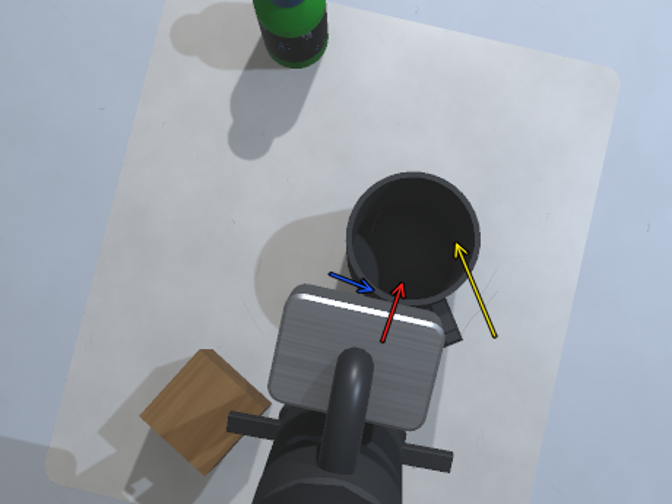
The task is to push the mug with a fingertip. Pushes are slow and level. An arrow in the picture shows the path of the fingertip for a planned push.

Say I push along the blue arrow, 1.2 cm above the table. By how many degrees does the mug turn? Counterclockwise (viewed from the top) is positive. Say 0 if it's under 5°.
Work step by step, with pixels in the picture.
The push goes from (330, 274) to (371, 290).
In the picture, it goes mostly right.
The center of mass is at (410, 257). Projected to the push's height, it's at (407, 261).
The push's line passes below the center of mass.
Pushing right, below the center of mass, turns it counterclockwise.
Answer: 19
